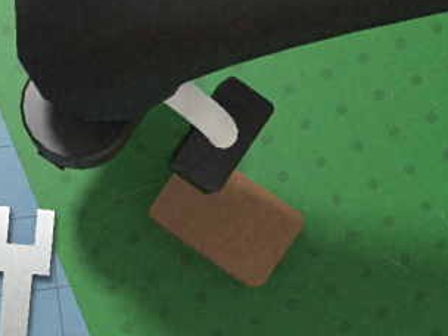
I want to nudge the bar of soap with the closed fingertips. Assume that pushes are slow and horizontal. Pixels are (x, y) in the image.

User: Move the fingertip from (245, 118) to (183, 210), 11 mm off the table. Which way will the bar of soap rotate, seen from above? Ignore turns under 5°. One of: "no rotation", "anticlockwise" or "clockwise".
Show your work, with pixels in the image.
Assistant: In the image, it goes mostly down.
The center of mass is at (225, 217).
The push's line passes left of the center of mass.
Pushing down, left of the center of mass, turns it counterclockwise.
Answer: anticlockwise
